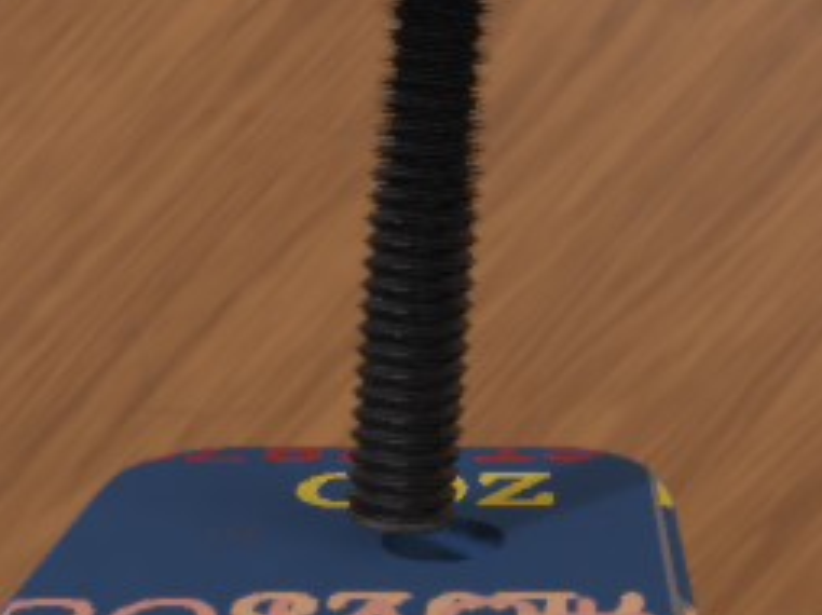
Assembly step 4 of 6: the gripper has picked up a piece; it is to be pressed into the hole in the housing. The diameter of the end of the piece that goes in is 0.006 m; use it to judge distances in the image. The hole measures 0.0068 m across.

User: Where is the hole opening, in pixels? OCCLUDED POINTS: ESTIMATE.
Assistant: (443, 539)
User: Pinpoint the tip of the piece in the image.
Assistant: (399, 519)
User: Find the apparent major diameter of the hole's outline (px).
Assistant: 125
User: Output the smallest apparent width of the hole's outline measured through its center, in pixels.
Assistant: 44
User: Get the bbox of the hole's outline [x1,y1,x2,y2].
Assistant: [380, 518, 506, 561]
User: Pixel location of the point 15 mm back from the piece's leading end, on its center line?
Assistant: (421, 235)
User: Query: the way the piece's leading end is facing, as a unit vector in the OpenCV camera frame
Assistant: [-0.10, 0.96, 0.27]
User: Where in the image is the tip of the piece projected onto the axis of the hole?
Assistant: (443, 514)
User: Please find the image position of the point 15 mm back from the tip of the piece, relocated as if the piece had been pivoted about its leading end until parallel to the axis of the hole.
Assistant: (389, 236)
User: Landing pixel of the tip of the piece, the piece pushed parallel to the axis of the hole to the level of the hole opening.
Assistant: (400, 544)
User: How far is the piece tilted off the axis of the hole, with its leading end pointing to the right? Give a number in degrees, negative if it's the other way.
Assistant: -6
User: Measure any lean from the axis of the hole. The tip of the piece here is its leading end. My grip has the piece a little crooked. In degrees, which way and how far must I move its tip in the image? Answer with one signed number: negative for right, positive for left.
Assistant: -6°
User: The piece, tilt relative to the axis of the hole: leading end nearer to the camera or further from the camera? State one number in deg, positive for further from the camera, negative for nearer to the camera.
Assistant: -3
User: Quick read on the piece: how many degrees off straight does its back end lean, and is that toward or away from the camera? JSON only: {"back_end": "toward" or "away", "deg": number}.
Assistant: {"back_end": "away", "deg": 3}
